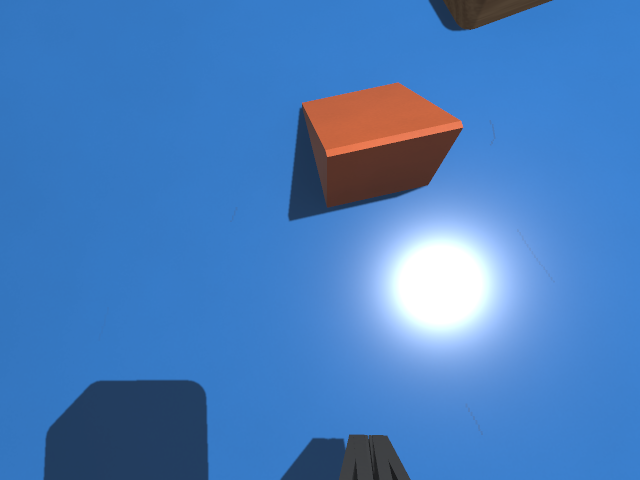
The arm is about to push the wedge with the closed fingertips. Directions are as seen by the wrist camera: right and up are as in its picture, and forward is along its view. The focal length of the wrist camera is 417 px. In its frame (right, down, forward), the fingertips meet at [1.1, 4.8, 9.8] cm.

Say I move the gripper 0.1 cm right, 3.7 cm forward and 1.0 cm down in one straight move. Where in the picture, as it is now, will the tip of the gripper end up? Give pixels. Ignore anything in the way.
[356, 418]

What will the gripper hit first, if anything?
The table

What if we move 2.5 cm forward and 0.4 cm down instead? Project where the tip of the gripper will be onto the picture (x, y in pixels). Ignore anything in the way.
[358, 416]

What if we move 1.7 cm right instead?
[439, 443]

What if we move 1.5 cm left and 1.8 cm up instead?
[302, 368]
